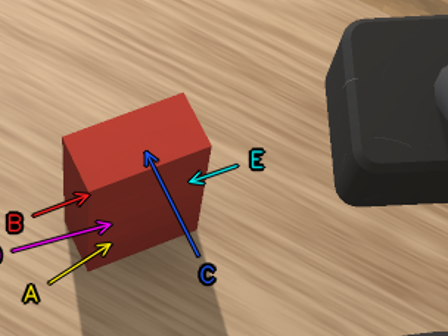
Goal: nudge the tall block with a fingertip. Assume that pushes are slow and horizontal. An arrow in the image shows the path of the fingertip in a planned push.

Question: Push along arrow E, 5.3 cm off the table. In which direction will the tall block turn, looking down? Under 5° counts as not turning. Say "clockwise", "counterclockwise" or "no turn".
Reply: clockwise
